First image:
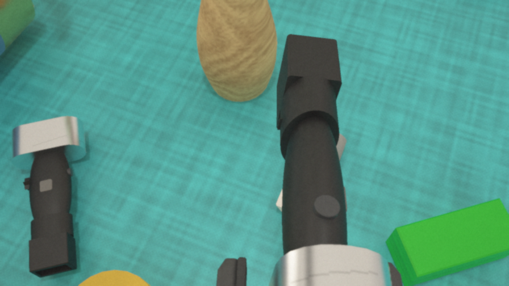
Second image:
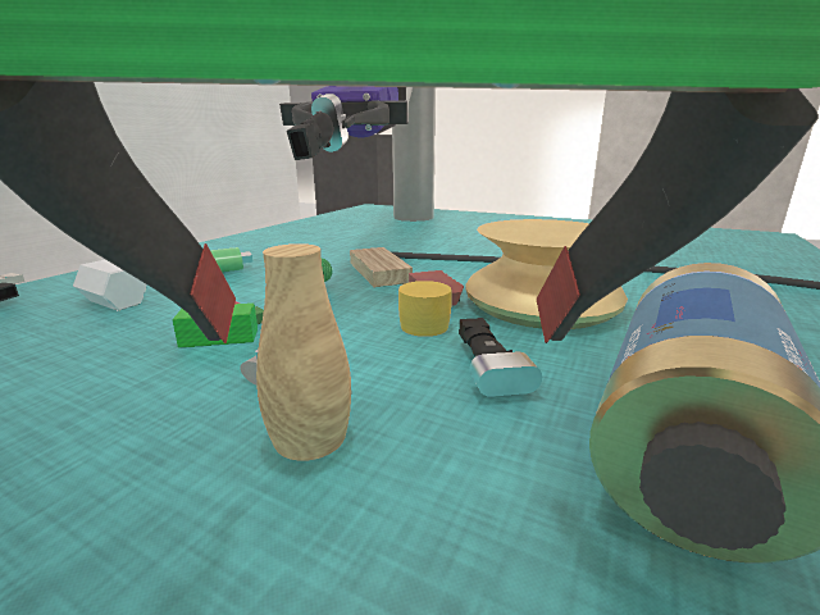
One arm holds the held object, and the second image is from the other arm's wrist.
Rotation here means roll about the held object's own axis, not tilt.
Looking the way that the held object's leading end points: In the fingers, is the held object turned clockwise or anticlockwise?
clockwise
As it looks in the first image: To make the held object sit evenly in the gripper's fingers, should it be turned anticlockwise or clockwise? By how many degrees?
anticlockwise, 7°
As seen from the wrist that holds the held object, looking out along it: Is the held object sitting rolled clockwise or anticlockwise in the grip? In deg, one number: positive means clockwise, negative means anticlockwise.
7
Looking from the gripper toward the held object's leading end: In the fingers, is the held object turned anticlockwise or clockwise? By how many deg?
clockwise, 7°
